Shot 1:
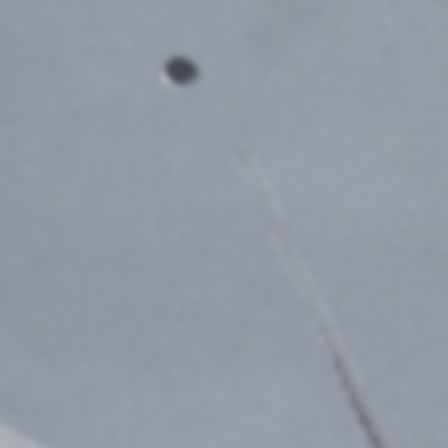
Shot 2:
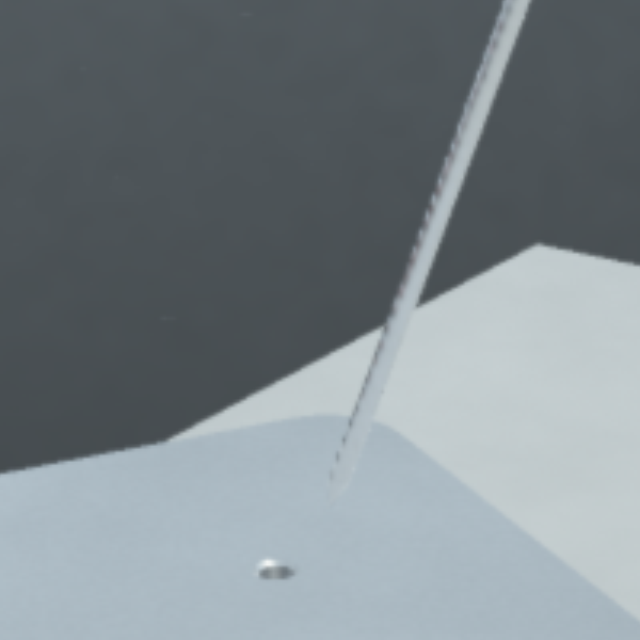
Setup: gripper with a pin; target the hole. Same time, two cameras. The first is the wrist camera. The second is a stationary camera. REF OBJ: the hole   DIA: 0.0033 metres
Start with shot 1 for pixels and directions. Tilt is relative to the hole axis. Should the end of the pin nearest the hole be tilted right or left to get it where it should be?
right

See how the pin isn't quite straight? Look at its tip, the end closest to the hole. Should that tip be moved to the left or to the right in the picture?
Right

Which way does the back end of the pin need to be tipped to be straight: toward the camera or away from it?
The back end needs to be tipped away from the camera.

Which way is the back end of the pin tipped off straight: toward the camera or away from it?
The back end is tipped toward the camera.

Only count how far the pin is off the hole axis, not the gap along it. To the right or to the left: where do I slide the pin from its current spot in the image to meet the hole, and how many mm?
To the left, 7.4 mm

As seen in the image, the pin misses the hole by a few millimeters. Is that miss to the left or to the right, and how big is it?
To the right, 7.4 mm

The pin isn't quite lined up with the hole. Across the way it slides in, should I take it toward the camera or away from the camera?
toward
